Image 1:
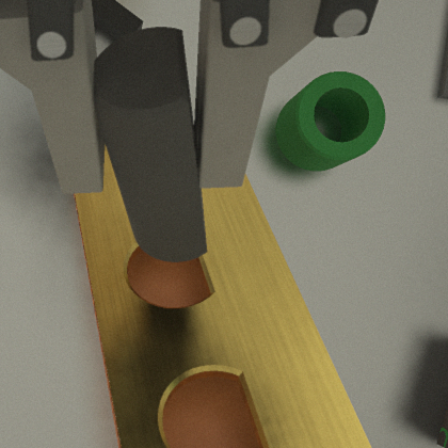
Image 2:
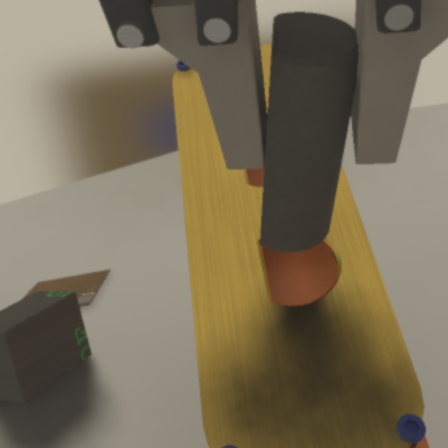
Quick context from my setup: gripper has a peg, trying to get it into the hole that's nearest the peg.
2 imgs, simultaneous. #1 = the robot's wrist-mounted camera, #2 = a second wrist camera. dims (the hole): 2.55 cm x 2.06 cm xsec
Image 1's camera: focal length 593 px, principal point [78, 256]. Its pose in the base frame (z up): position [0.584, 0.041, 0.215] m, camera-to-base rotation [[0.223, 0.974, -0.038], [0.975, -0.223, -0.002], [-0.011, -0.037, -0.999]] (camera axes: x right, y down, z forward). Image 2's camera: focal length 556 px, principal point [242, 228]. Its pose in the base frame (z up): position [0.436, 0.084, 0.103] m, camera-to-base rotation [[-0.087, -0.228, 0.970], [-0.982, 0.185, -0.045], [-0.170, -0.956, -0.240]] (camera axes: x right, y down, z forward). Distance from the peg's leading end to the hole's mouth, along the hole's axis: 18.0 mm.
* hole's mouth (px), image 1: [173, 266]
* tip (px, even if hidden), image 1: [178, 224]
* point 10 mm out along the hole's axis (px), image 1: [173, 243]
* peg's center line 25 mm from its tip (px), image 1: [166, 161]
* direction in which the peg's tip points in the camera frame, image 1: [0.24, 0.50, 0.83]
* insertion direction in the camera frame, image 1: [0.11, 0.62, 0.77]
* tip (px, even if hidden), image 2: [285, 223]
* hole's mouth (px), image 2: [293, 264]
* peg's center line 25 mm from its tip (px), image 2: [294, 145]
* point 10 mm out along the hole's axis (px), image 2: [291, 243]
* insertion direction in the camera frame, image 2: [0.11, 0.62, 0.78]
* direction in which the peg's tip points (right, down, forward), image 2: [-0.02, 0.72, 0.70]
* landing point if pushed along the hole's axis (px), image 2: [289, 262]
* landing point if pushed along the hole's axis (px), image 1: [177, 268]
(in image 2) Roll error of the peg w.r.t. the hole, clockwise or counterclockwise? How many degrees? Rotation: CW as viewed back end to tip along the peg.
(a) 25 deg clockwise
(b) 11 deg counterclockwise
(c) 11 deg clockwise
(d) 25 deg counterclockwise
c
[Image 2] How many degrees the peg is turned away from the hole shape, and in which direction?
11° clockwise
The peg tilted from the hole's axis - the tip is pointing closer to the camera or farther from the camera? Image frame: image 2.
closer
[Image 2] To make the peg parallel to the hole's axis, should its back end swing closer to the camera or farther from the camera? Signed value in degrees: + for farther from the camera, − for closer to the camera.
-7
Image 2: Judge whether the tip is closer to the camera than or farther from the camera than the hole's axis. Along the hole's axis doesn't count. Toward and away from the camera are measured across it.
farther
